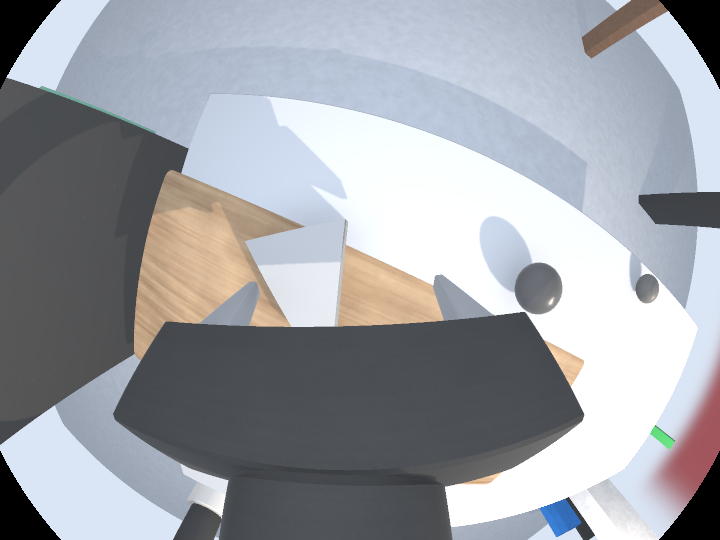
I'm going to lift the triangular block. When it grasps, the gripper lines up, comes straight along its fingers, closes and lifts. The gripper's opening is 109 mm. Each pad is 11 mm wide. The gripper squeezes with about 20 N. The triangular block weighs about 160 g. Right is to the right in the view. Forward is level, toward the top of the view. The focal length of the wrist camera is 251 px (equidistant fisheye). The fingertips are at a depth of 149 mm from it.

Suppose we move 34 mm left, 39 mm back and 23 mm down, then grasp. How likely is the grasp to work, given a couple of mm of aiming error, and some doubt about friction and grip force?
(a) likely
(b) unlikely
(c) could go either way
a

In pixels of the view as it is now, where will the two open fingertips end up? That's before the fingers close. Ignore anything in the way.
(235, 329) and (375, 329)
